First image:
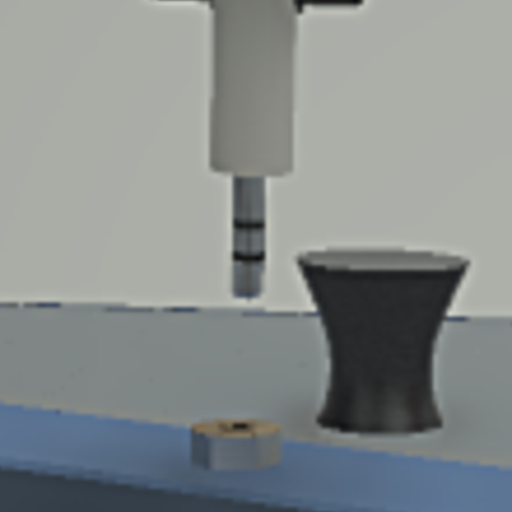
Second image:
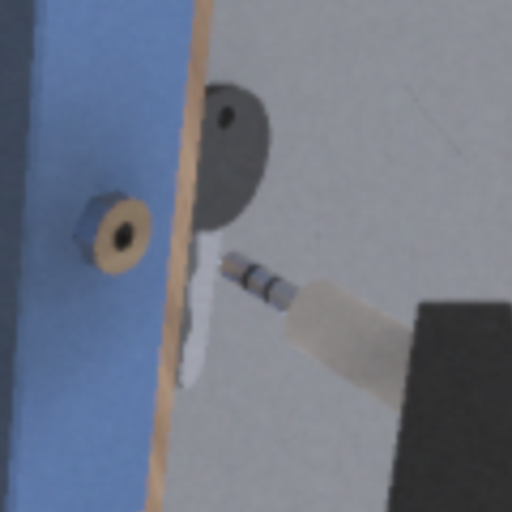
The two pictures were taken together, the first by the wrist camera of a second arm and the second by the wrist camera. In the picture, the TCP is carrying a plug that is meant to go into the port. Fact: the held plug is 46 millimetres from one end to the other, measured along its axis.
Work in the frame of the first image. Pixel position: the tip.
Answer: (247, 296)

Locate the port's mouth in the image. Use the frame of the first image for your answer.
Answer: (236, 428)

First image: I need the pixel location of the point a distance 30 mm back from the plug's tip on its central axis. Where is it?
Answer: (255, 17)

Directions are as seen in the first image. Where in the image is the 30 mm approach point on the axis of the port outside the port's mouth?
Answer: (237, 149)

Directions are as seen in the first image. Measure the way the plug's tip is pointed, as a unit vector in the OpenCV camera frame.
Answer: [-0.09, 0.95, 0.29]

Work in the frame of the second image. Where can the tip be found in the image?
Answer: (227, 262)

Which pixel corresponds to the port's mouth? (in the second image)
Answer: (123, 236)

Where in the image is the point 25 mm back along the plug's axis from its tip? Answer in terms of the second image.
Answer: (380, 355)

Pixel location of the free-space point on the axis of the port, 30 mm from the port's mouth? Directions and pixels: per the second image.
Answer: (313, 321)

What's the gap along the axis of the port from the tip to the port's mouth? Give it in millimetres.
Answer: 14.0 mm

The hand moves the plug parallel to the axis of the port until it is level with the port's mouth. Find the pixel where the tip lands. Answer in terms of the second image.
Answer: (143, 224)

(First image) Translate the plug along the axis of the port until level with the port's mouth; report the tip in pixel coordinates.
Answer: (246, 422)

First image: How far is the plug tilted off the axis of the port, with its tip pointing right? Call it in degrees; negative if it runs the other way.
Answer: -1

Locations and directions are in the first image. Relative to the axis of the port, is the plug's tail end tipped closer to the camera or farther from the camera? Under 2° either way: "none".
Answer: Closer

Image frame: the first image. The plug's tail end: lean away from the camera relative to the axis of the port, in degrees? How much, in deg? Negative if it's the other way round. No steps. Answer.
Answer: -6

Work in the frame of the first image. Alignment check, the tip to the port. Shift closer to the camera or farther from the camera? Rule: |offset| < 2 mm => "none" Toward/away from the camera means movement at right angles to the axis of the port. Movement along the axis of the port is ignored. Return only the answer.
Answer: Closer

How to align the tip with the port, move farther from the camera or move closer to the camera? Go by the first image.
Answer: Closer

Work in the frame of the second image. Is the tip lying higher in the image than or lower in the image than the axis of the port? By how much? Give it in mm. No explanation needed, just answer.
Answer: Higher, 2.3 mm

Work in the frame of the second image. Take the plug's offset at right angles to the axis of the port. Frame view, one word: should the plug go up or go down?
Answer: down

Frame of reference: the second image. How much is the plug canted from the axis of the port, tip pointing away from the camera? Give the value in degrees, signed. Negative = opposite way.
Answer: 2
